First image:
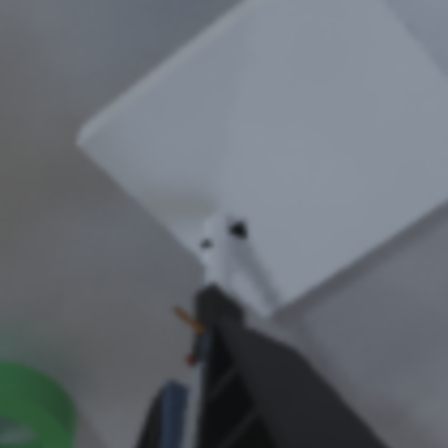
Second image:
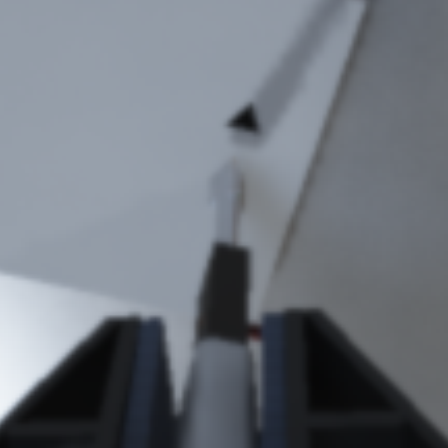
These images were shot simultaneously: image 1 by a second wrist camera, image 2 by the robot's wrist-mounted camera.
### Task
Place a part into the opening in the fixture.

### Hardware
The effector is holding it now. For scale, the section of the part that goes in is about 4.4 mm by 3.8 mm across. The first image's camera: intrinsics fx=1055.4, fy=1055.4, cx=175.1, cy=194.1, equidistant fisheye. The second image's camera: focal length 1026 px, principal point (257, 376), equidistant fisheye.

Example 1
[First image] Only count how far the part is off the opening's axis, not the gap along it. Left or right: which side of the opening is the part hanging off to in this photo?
left
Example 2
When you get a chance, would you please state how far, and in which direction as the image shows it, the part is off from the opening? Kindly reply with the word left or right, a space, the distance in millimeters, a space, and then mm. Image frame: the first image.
left 3.5 mm
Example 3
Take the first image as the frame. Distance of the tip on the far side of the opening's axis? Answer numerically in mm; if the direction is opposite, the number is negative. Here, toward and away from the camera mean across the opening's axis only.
-4.9
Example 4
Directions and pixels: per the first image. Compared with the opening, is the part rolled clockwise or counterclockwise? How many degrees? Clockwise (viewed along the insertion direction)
Hard to tell from this view: probably between 7° clockwise and 23° counterclockwise. I'd look again from closer, or from another side.
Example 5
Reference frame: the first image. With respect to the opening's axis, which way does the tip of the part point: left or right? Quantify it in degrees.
0°
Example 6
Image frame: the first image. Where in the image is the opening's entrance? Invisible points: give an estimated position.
(238, 230)
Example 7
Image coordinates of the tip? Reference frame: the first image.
(218, 216)
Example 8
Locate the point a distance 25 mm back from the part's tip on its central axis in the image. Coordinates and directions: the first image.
(219, 309)
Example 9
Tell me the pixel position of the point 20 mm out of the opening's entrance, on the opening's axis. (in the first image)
(241, 302)
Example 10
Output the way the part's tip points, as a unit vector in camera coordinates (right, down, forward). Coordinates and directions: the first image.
[0.02, -0.56, 0.83]
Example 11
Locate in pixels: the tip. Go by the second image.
(230, 170)
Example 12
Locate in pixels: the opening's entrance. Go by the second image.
(245, 120)
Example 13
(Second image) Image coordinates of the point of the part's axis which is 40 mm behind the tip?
(217, 374)
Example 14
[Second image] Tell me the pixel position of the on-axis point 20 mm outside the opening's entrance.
(242, 200)
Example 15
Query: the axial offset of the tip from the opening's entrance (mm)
2.6 mm
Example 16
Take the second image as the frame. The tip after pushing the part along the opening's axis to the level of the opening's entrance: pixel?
(231, 160)
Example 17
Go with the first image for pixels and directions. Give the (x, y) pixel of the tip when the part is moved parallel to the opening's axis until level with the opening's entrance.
(218, 208)
